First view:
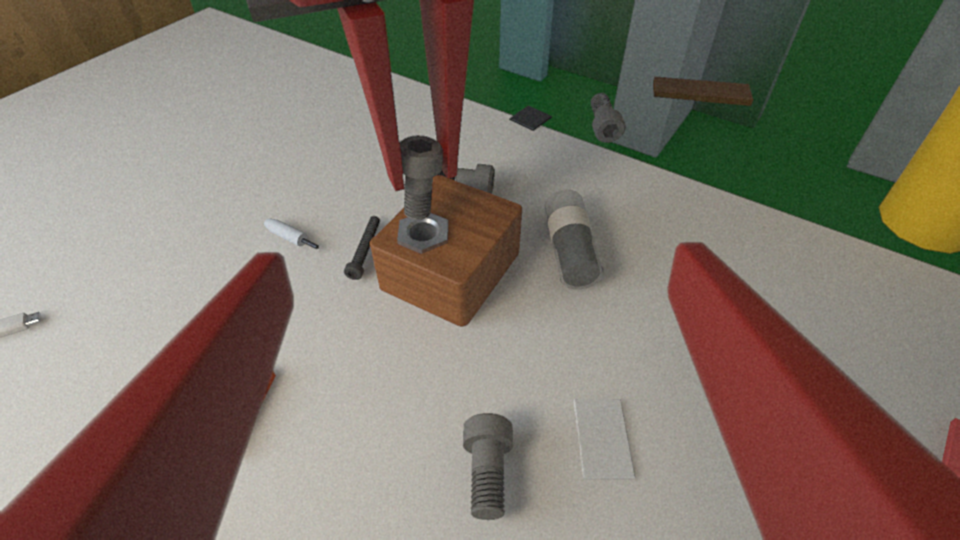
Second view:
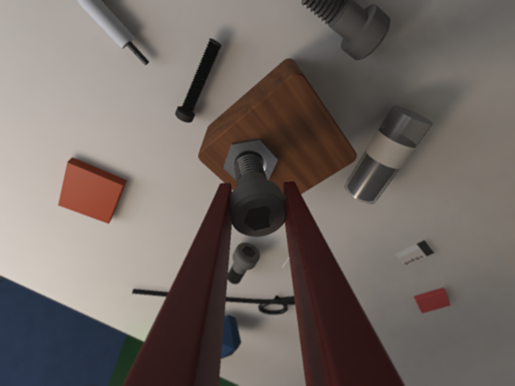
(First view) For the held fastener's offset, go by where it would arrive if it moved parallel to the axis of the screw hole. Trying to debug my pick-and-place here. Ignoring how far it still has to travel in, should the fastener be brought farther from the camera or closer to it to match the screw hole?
Closer
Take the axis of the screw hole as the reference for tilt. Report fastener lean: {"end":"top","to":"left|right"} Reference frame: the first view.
{"end":"top","to":"right"}
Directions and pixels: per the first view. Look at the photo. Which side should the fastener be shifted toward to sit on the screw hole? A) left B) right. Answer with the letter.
B
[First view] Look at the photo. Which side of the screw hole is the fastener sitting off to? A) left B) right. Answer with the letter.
A
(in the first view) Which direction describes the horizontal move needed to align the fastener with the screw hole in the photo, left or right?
Right
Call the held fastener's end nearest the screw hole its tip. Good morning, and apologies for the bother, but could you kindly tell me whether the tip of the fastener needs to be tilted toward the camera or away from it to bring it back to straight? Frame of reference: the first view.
Away
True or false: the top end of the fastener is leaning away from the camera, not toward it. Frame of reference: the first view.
True
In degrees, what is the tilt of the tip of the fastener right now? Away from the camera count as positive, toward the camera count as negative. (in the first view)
-2°
